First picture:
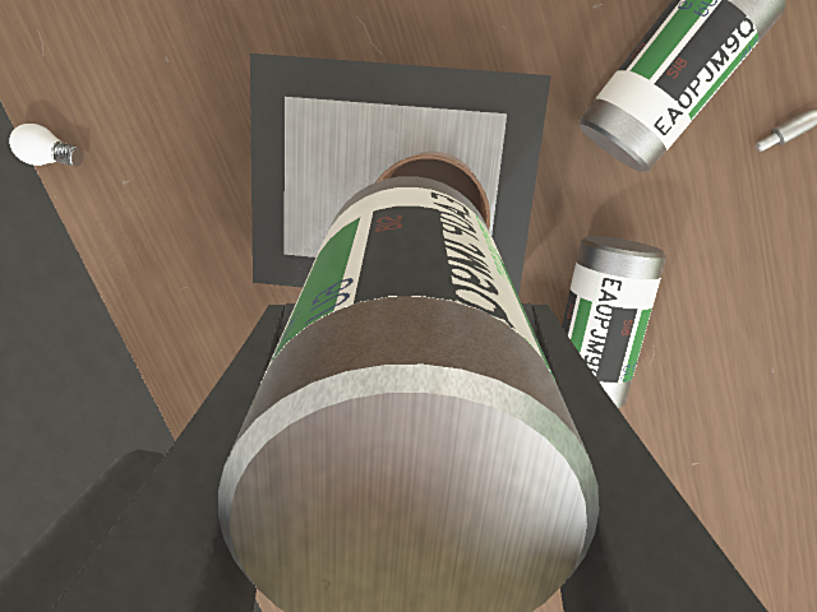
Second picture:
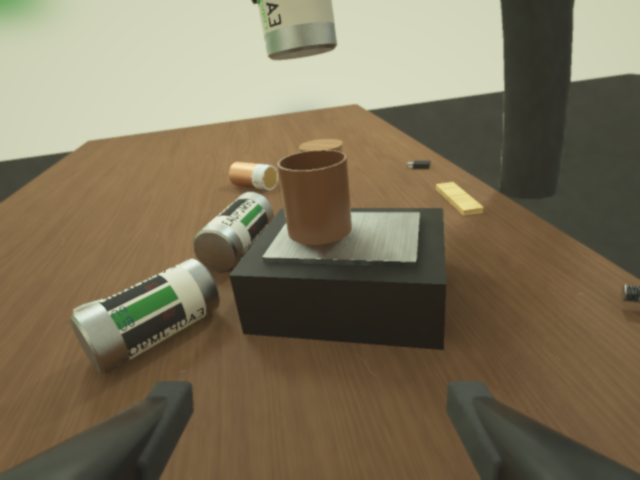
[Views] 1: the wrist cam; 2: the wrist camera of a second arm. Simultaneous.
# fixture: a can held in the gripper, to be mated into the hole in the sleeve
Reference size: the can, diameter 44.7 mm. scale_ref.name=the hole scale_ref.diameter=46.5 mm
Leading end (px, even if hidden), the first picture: (408, 257)
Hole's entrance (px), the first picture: (426, 220)
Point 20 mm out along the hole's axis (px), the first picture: (424, 228)
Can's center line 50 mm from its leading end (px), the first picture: (408, 353)
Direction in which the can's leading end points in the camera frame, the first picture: [0.00, -0.44, 0.90]
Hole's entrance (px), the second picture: (311, 159)
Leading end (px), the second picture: (302, 54)
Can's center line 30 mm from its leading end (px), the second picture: (294, 1)
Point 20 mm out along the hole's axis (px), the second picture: (308, 131)
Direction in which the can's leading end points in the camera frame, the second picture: [0.15, 0.94, 0.31]
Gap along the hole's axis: 68.4 mm
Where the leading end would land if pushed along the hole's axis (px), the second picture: (314, 159)
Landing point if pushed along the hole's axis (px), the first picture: (421, 220)
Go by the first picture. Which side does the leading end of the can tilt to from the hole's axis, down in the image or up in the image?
Up
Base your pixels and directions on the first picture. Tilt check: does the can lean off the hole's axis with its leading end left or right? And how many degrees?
Left, 4°
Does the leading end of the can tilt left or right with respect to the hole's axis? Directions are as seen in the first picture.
Left
